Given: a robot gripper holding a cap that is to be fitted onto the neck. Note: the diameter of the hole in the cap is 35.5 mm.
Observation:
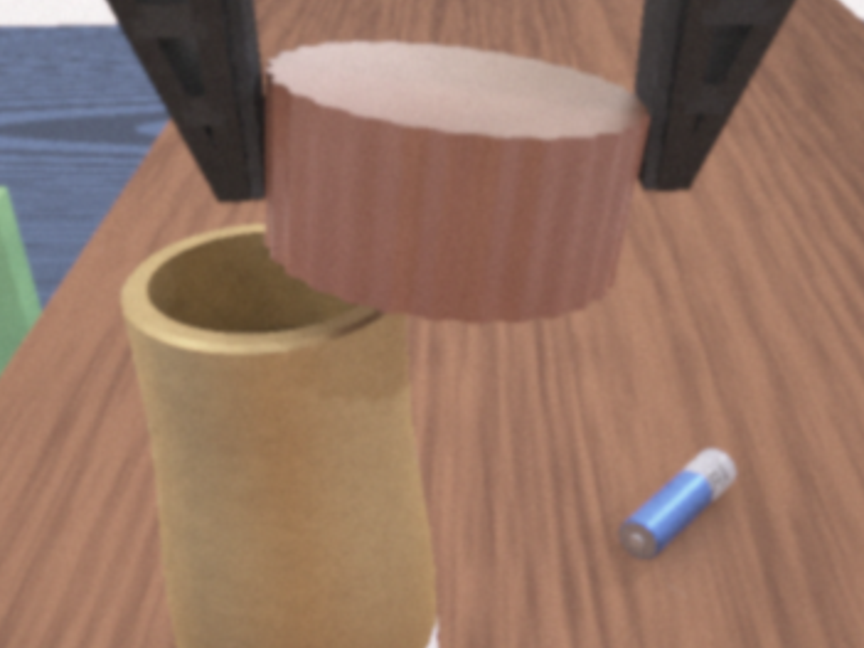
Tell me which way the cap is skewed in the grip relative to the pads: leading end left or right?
Left
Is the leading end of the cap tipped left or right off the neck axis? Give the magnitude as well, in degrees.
Left, 7°
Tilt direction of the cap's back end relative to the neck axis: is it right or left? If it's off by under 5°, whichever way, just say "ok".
Right
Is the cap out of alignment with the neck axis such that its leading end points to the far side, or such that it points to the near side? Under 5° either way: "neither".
neither
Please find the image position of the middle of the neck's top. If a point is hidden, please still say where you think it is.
(264, 278)
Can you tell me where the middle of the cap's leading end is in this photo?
(441, 251)
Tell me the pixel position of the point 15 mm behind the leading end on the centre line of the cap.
(456, 116)
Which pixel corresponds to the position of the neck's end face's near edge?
(259, 344)
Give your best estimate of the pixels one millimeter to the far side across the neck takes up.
3.7
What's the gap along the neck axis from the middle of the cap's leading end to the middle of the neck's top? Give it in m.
0.0030 m
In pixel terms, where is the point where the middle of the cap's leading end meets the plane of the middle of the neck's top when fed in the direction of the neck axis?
(441, 274)
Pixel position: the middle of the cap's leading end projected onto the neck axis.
(261, 254)
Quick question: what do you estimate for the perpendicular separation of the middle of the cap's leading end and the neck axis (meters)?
0.0213 m
